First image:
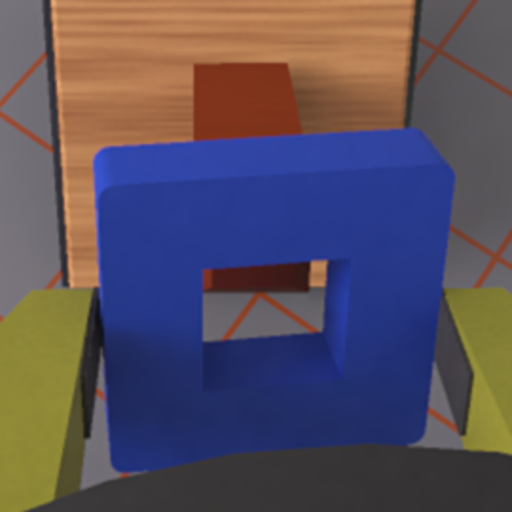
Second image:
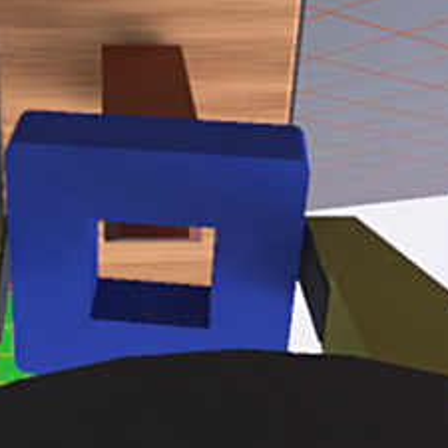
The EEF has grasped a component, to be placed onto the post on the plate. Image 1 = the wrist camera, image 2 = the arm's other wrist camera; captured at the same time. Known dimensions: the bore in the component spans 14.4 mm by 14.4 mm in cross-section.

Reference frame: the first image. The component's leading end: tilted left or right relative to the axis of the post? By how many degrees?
left, 8°
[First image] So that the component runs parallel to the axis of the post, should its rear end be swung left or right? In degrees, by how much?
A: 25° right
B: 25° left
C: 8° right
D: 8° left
D
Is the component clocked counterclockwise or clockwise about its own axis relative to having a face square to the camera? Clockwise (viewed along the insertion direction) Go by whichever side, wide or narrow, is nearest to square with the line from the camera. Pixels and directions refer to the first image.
clockwise
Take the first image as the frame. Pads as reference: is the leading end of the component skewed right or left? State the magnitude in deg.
left, 8°
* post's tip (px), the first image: x=253, y=252
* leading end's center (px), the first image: x=259, y=280
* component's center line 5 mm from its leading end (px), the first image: x=268, y=306
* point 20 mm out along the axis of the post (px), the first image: x=264, y=363
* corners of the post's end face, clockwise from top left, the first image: x=212, y=215, x=297, y=215, x=294, y=287, x=211, y=287
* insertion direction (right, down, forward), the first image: [-0.01, -0.45, 0.89]
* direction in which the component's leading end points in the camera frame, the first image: [-0.15, -0.44, 0.89]
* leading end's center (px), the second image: x=155, y=234
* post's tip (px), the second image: x=155, y=209
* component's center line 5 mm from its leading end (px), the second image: x=152, y=258
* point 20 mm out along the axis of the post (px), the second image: x=166, y=307
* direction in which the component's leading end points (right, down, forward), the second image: [0.12, -0.45, 0.88]
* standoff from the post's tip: 6 mm
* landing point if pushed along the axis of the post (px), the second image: x=153, y=209
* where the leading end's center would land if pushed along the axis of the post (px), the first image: x=256, y=252
